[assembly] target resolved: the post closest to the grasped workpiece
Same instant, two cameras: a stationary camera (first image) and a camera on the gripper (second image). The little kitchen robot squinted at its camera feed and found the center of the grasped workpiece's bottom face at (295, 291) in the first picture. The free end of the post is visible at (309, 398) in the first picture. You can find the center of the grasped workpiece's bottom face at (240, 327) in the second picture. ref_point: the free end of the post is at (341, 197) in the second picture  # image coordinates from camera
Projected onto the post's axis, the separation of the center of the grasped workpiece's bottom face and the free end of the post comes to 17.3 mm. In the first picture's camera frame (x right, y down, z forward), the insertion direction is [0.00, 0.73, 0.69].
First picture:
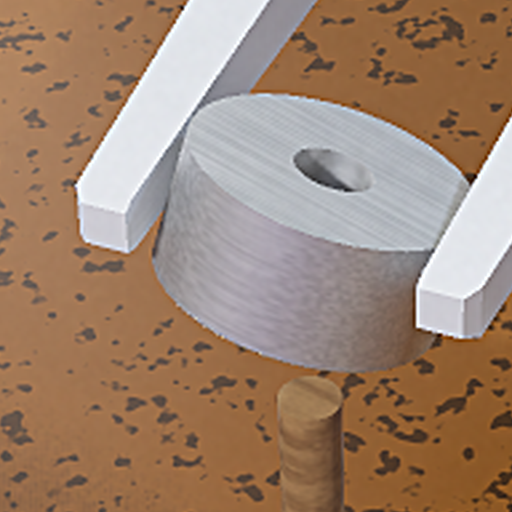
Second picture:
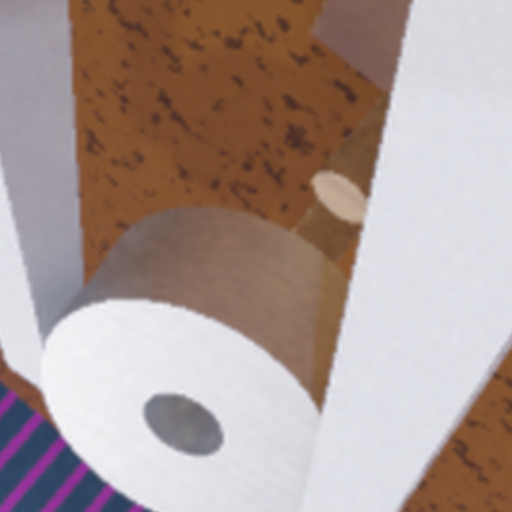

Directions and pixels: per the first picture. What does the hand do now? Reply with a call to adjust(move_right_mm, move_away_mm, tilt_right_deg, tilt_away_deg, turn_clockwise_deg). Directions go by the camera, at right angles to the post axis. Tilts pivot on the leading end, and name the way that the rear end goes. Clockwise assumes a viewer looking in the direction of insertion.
adjust(1.2, 2.4, -17, -11, 0)
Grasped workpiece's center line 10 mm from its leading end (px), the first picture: (321, 208)
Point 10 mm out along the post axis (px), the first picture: (308, 328)
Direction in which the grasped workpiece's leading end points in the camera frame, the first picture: [-0.29, 0.82, 0.50]
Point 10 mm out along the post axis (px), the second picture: (285, 265)
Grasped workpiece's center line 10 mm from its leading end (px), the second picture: (201, 393)
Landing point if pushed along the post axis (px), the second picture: (337, 210)
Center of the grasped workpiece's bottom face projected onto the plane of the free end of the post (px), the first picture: (298, 413)

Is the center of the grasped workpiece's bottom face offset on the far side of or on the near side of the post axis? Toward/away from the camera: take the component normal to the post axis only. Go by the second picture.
Far side

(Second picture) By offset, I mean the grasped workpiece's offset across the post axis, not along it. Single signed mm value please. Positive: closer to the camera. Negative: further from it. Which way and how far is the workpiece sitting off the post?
-2.6
